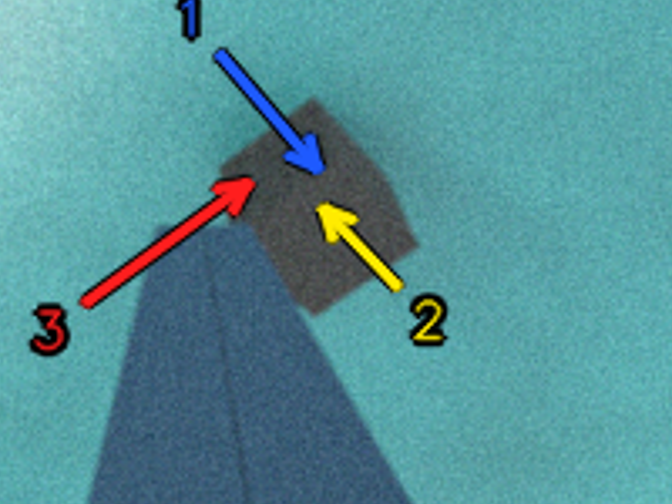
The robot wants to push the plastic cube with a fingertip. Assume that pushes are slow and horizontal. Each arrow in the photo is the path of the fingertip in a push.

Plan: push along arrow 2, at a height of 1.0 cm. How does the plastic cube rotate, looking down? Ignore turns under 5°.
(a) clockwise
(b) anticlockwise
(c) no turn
c
